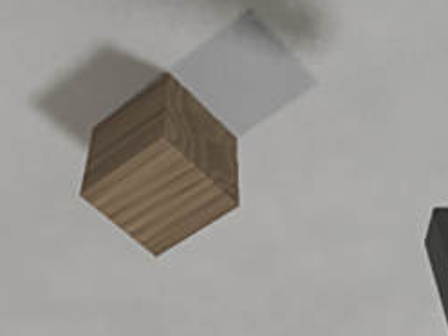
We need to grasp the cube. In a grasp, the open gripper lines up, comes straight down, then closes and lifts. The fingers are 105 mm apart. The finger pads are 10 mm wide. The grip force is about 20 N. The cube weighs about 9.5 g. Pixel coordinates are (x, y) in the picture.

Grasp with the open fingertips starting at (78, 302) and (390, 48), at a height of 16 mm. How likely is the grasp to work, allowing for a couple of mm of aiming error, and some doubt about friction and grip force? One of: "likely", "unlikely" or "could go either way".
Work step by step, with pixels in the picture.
Way in: clear.
The fingers overlap it by 9 mm from their tips.
Width at the pads: 25 mm
Once gripped, the pads press on it head-on.
Weight: about 9.5 g
Center of mass: (162, 165), 11 mm horizontally from the middle of where it's gripped
The pads can hold that.
Answer: likely
